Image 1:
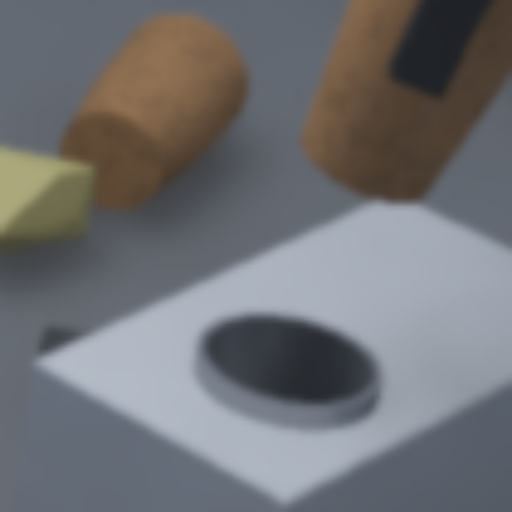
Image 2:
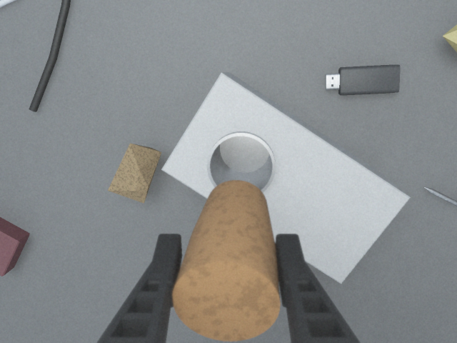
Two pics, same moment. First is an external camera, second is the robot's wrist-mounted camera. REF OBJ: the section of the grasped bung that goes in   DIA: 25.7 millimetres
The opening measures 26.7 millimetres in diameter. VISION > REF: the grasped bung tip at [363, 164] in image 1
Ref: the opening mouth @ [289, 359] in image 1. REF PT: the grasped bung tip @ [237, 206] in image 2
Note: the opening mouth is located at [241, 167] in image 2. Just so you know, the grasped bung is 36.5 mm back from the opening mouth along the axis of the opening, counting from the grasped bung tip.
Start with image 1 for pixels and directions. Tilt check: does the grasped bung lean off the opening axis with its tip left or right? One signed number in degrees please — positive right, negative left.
-15
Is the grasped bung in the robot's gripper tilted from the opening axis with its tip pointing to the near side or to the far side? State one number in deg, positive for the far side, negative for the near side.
0
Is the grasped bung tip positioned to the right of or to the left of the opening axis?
Right
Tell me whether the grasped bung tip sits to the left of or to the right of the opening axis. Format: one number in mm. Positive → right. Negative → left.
5.7
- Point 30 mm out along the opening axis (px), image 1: [319, 194]
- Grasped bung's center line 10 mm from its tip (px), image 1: [390, 112]
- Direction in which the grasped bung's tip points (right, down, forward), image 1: [-0.29, 0.84, 0.46]
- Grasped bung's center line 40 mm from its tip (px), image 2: [227, 289]
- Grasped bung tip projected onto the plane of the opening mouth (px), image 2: [241, 180]
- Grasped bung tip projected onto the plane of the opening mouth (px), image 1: [325, 365]
